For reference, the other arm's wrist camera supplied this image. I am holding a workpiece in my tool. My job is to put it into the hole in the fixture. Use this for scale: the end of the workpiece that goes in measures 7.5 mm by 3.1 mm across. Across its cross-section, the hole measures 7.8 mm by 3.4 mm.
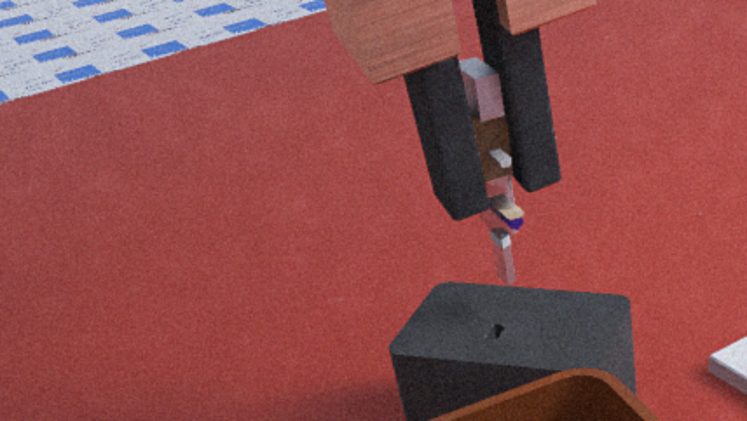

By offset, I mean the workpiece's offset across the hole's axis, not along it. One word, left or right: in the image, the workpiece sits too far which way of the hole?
right
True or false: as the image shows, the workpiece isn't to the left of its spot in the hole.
True
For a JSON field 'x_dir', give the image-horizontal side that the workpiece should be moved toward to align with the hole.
left
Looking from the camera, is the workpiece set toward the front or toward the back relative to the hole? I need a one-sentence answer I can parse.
It is set toward the back.
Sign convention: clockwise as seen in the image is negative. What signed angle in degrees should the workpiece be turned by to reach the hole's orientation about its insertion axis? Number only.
-43.5
